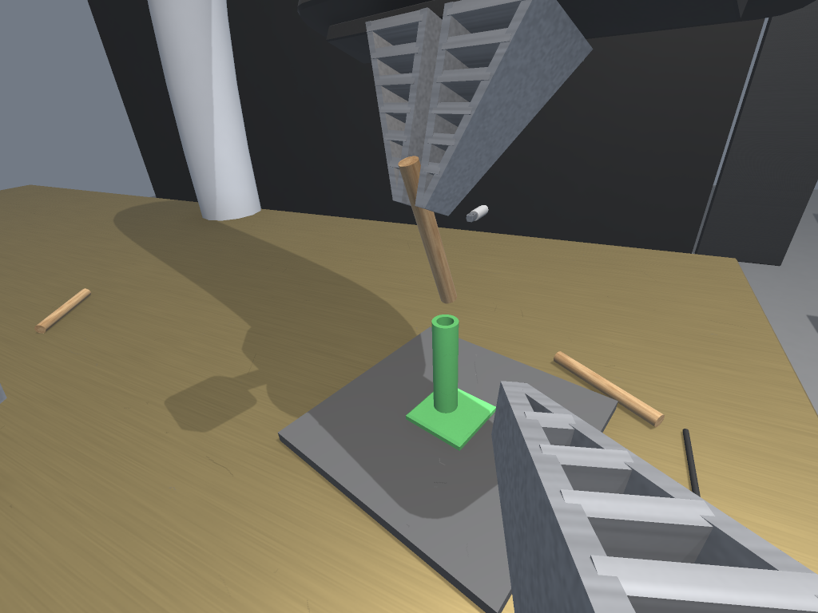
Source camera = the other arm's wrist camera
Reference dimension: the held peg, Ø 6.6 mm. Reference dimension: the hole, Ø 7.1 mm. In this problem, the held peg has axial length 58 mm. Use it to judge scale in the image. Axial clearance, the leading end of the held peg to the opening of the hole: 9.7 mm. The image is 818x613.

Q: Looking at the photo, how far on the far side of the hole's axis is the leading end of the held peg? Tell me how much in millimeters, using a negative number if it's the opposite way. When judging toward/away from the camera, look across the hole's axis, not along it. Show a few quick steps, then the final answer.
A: Tip at (448, 297), hole at (445, 321)
Gap along the axis ≈ 9.7 mm
Pushed straight in, it lands at (448, 318)
Its miss has a component of 2.4 px away from the camera
Scale that way ≈ 1.26 px/mm
Offset = 2.4 / 1.26 = 1.9 mm
Final answer: 1.9

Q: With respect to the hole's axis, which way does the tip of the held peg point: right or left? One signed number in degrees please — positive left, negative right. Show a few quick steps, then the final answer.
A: Tip at (448, 297)
50 mm back along its center line: (415, 183)
If it were straight, that would be at (448, 167)
The difference has a component of 32.9 px left
At about 3.05 px/mm, that's 32.9 / 3.05 = 10.8 mm
Its top leans asin(10.8 / 50) = 12° that way, so its tip points right
Final answer: -12

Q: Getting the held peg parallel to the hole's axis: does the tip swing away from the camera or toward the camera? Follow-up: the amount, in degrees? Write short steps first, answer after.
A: If it were straight, the held peg would be seen about 62° from end-on
It's seen about 49° from end-on
Its top leans 62 - 49 = 13° toward the camera, so its tip points away from the camera
Final answer: toward, 13 degrees

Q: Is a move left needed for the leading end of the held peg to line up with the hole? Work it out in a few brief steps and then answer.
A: Tip at (448, 297), hole at (445, 321)
Gap along the axis ≈ 9.7 mm
Pushed straight in, it lands at (448, 318)
Its miss has a component of 3.6 px right
Scale that way ≈ 2.46 px/mm
Offset = 3.6 / 2.46 = 1.5 mm
Final answer: yes

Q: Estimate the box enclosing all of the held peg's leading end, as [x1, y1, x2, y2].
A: [440, 292, 457, 303]

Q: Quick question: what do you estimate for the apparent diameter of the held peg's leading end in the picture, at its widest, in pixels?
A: 17 px

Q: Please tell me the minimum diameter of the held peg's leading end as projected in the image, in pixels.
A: 11 px

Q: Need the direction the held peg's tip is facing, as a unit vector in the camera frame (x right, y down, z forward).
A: [0.28, 0.71, 0.64]
